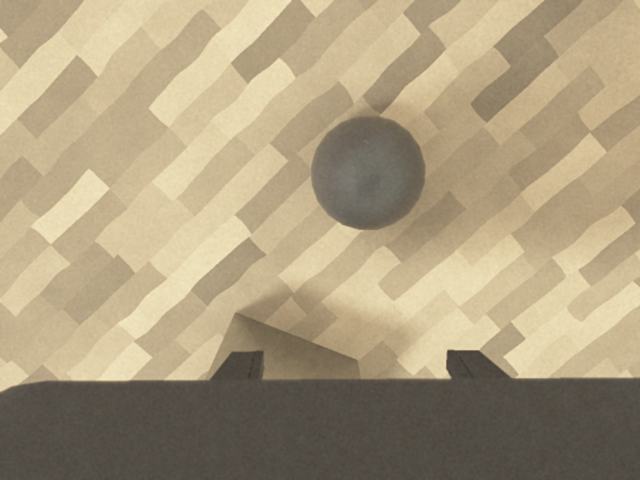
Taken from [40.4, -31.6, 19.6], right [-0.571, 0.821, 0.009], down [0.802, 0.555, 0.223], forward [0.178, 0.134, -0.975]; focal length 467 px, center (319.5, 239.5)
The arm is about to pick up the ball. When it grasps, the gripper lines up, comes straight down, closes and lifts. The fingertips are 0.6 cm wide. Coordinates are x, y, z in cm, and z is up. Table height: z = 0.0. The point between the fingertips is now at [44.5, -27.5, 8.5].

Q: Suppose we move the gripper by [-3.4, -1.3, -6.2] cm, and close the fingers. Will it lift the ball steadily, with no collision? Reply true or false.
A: true

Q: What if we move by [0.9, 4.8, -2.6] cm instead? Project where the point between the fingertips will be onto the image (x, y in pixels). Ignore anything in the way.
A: [451, 417]

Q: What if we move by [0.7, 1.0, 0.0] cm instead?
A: [369, 398]

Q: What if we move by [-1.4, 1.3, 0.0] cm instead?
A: [428, 344]

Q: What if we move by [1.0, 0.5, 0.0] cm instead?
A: [348, 398]
